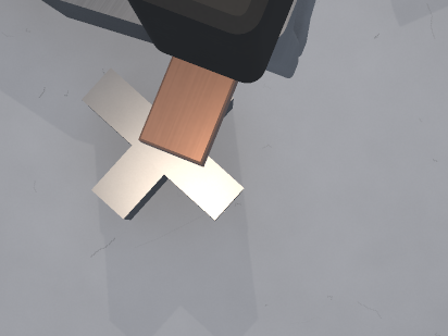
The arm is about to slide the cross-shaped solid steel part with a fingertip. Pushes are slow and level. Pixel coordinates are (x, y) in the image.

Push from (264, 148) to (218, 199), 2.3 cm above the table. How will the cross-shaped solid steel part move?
It slides, and turns clockwise by about 25° (seen from above).
